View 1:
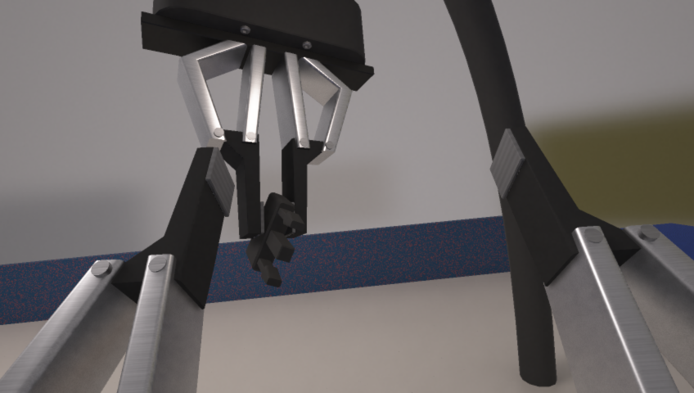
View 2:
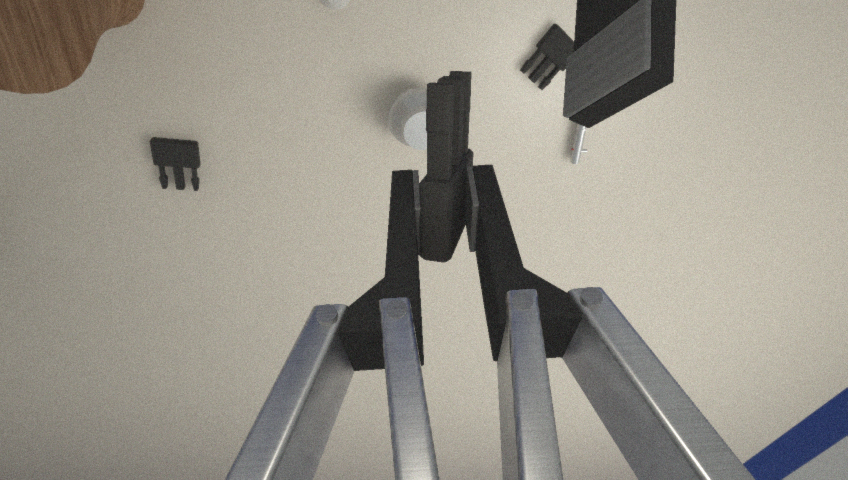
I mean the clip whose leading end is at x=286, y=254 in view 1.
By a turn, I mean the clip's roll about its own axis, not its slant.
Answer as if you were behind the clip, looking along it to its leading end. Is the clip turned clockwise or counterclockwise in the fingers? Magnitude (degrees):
Counterclockwise, 17 degrees

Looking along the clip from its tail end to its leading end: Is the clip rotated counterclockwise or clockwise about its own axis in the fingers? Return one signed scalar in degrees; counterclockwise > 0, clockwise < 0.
17

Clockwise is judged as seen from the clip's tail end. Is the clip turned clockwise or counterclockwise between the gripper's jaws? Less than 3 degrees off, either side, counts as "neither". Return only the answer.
Counterclockwise
